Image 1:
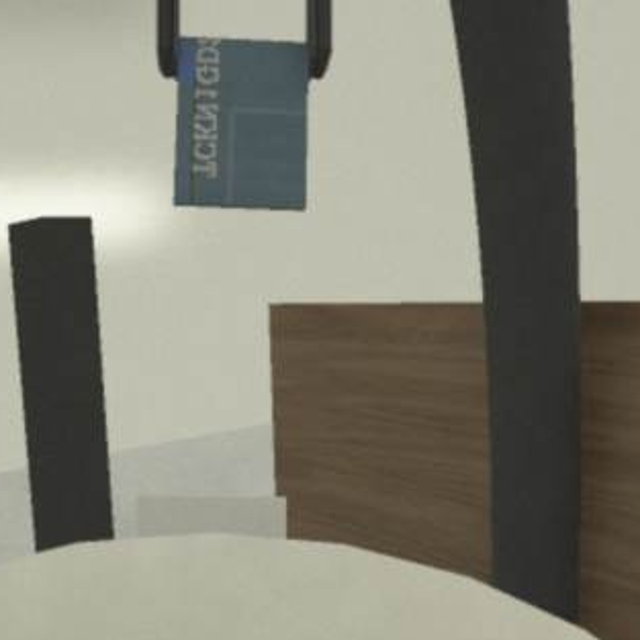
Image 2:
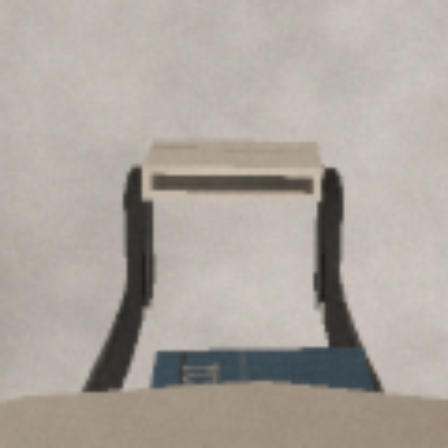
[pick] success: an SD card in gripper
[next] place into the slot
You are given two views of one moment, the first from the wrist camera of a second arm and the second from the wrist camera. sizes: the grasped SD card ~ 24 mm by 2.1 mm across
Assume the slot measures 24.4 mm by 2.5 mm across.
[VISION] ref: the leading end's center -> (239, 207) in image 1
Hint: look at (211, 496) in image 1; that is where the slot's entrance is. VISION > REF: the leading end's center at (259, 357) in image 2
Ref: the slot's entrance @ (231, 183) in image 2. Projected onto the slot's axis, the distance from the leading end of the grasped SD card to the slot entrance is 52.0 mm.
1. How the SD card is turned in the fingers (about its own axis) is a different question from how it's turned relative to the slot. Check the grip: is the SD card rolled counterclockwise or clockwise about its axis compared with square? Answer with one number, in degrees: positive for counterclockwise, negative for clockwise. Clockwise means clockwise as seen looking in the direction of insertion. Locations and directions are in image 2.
2

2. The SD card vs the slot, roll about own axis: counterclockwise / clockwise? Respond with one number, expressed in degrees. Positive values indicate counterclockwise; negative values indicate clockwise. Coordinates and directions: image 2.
2

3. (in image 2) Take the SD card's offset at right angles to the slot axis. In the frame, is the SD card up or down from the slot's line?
It's down from the line in the frame.

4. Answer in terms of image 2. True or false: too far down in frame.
True

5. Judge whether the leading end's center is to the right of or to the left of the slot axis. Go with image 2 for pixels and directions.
Right
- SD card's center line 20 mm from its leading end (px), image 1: (242, 102)
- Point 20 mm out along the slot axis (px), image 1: (212, 389)
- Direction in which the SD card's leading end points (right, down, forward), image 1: [-0.03, 0.99, -0.12]
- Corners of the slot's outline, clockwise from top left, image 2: (150, 174), (313, 176), (312, 193), (150, 190)
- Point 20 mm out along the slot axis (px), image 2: (227, 213)
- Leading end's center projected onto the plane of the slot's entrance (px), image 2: (262, 247)
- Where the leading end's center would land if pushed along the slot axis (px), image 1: (239, 496)
